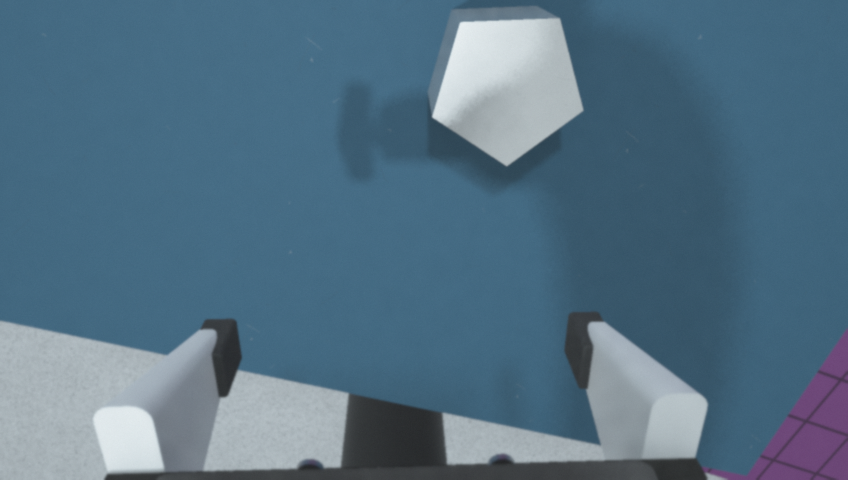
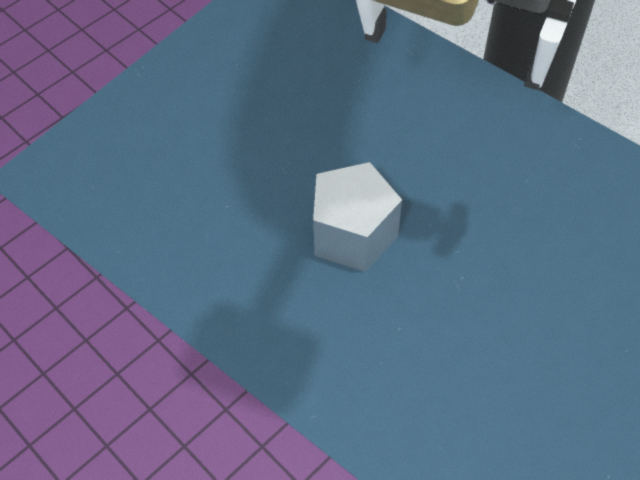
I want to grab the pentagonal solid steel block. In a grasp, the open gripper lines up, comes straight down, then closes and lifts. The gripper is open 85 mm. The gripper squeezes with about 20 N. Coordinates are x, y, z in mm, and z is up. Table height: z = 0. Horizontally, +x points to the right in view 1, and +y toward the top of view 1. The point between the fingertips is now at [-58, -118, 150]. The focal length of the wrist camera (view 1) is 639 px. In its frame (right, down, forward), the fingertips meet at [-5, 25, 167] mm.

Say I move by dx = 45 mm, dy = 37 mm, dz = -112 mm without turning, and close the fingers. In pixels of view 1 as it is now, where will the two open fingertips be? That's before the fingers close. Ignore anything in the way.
[406, 94] and [619, 93]

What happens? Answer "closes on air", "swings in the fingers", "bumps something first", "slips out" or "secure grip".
secure grip

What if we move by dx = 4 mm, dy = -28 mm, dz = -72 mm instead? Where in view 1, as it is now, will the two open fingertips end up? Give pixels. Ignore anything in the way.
[301, 291] and [523, 287]

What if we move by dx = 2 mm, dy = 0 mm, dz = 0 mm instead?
[247, 338] and [572, 332]

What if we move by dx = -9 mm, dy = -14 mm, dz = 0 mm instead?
[211, 384] and [526, 377]

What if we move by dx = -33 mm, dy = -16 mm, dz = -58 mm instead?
[186, 284] and [429, 280]

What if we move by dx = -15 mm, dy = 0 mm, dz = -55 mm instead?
[230, 245] and [482, 241]

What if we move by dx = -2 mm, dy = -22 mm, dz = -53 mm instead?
[275, 305] and [518, 300]

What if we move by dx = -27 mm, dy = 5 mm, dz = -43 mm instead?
[183, 249] and [452, 245]
